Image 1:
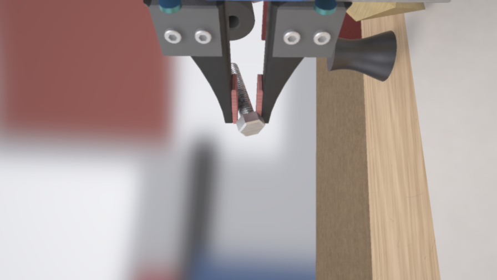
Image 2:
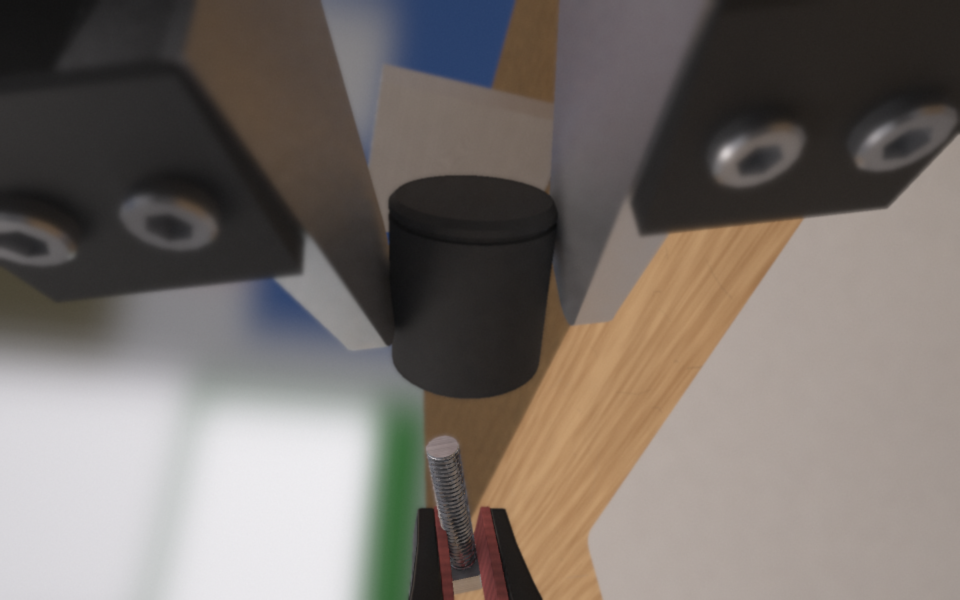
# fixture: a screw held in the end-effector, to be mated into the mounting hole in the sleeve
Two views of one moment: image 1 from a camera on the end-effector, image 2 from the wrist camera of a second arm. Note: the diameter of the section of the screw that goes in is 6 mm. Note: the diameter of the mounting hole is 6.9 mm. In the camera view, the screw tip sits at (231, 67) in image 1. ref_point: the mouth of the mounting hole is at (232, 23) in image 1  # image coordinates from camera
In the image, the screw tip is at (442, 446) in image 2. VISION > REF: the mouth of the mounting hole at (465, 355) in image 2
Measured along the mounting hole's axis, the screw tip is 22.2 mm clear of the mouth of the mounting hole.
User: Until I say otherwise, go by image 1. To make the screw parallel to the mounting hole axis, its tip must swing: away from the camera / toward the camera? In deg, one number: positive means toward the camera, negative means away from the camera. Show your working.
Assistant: Tip at (231, 67)
30 mm back along its center line: (249, 121)
If it were straight, that would be at (237, 124)
The difference has a component of 0.5 px toward the camera
At about 1.42 px/mm, that's 0.5 / 1.42 = 0.4 mm
Its back end leans asin(0.4 / 30) = 1° that way, so its tip points away from the camera
=> 1
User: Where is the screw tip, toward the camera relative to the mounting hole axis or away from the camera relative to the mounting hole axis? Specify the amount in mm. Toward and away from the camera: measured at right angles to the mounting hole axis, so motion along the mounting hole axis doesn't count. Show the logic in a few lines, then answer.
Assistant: Image 1: tip at (231, 67), mounting hole at (232, 23)
Image 2: tip at (442, 446), mounting hole at (465, 355)
Let g be the gap along the axis, d the offset away from image 1's camera, and s the offset to the right in image 1
s ≈ -2.7 mm
In image 1 it looks 18.0 mm out along the axis: 0.63 g + 0.78 d + 0.01 s = 18.0
In image 2 it looks 15.9 mm out along the axis: 0.84 g - 0.54 d - 0.06 s = 15.9
Solving: g = 22.1 mm, d = 5.3 mm
=> 5.3 mm away
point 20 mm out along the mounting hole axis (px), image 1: (236, 54)
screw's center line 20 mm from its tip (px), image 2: (456, 525)
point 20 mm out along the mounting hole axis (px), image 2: (460, 458)
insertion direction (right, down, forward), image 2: [0.05, -0.88, -0.47]
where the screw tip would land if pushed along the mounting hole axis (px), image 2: (445, 336)
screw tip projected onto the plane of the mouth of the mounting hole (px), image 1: (227, 32)
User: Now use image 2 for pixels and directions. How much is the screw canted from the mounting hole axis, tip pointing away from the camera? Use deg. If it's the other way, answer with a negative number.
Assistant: 0
